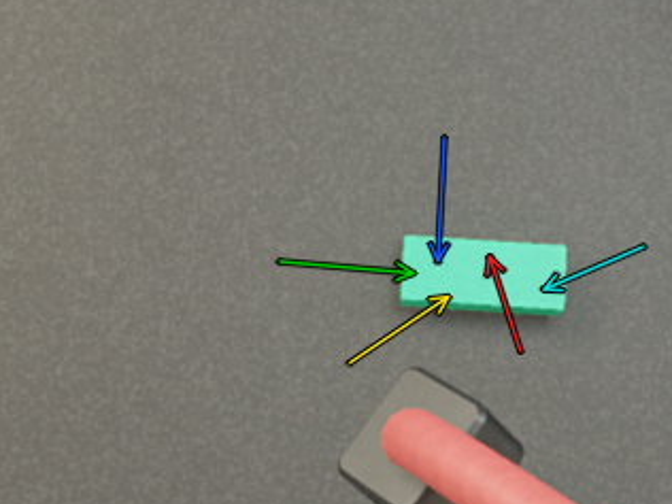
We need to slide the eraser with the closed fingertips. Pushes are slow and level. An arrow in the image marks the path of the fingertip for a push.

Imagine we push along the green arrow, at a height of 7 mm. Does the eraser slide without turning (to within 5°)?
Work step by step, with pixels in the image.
The push goes from (279, 261) to (413, 273).
In the image, it goes mostly right.
The center of mass is at (482, 276).
The push's line passes through the center of mass.
Pushing right, through the center of mass, slides it with almost no turn.
Answer: Yes
